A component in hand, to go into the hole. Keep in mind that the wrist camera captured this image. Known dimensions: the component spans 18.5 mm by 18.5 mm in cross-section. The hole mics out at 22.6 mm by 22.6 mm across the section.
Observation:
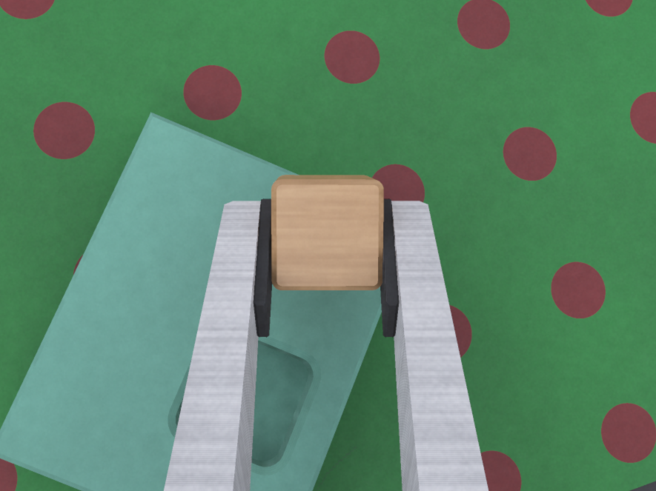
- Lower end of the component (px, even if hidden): (323, 222)
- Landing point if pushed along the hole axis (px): (318, 232)
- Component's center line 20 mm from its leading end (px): (327, 233)
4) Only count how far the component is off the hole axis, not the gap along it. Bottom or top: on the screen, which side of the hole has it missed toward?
top
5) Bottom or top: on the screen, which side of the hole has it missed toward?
top
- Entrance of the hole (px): (245, 396)
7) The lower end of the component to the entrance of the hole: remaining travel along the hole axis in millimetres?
Hard to tell from nearly end-on: about 0 to 17 mm. A look from the side would help.
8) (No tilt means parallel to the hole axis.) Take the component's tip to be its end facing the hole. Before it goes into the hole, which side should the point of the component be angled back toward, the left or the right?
It should be angled back toward the left.
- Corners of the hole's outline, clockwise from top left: (215, 322), (319, 365), (276, 473), (168, 430)
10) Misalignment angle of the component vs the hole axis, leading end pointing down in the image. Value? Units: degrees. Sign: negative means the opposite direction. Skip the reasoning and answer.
-16.0
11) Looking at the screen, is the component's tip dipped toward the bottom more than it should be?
No
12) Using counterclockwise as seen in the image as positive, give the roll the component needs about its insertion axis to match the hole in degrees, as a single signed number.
-23.0
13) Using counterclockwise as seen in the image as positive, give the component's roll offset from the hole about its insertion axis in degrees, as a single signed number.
23.0
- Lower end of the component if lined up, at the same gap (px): (246, 398)
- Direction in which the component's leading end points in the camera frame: [-0.03, -0.11, 0.99]
